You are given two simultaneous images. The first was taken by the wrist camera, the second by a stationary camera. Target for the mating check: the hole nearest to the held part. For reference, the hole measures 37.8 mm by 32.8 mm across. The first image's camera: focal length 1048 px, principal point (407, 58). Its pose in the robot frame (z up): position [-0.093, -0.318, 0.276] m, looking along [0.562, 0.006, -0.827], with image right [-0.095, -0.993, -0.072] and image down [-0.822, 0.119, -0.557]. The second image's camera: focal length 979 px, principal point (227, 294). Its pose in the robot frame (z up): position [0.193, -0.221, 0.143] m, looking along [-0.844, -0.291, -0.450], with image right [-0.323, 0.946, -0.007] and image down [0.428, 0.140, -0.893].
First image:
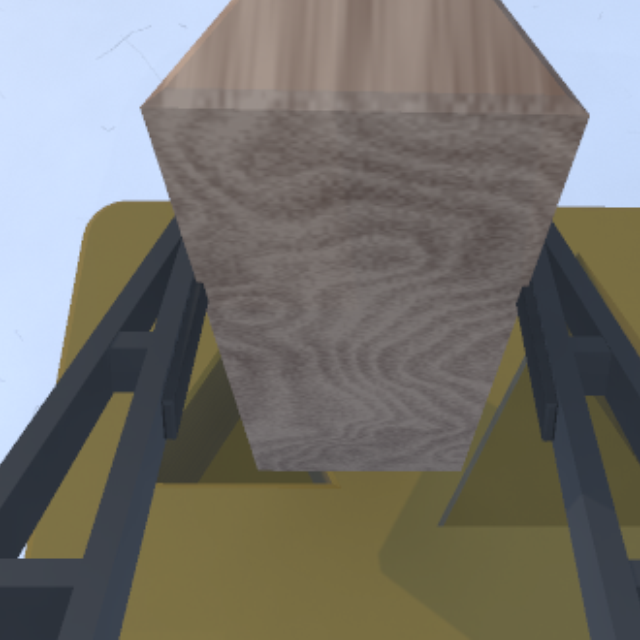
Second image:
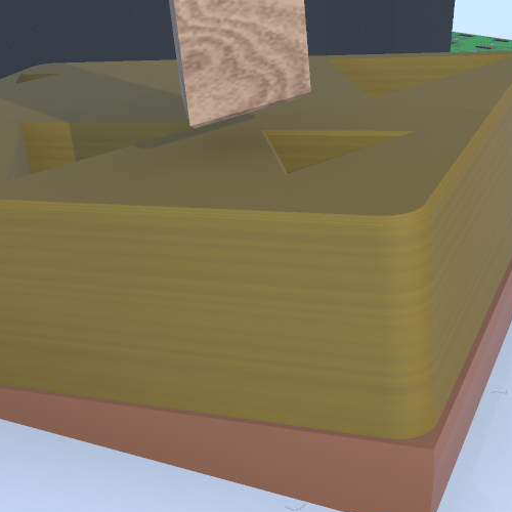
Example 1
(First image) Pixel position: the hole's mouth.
(238, 423)

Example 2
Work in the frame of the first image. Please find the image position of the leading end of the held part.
(361, 413)

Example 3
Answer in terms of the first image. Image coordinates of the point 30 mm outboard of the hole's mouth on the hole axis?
(222, 376)

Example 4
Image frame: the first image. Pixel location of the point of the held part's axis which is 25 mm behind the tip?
(361, 372)

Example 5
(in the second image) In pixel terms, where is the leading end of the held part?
(227, 107)

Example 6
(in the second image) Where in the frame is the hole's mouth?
(320, 144)

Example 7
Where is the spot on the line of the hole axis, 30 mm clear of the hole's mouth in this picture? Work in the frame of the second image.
(311, 19)

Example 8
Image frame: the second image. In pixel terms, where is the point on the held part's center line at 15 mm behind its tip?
(221, 47)

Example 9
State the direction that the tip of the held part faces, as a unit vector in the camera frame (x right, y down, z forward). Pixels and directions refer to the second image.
[0.11, 0.91, 0.41]

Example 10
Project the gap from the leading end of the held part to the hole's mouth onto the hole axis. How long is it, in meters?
0.009 m

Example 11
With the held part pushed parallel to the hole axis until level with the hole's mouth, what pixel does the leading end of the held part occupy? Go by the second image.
(231, 142)

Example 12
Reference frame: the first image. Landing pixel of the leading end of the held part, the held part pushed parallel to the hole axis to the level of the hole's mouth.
(360, 426)

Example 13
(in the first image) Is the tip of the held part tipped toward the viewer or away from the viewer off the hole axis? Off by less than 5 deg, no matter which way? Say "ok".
ok

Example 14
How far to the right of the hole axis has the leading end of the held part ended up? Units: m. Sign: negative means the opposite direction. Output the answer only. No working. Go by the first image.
0.023

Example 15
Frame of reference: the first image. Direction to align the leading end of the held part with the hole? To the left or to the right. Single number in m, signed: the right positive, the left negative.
-0.023

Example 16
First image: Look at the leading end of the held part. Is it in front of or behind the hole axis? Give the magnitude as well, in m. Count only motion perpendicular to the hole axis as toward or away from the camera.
0.005 m in front

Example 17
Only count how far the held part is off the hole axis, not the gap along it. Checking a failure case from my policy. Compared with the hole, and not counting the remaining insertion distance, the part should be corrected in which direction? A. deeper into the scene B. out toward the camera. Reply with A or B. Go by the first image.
A

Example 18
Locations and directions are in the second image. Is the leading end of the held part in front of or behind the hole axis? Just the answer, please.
behind
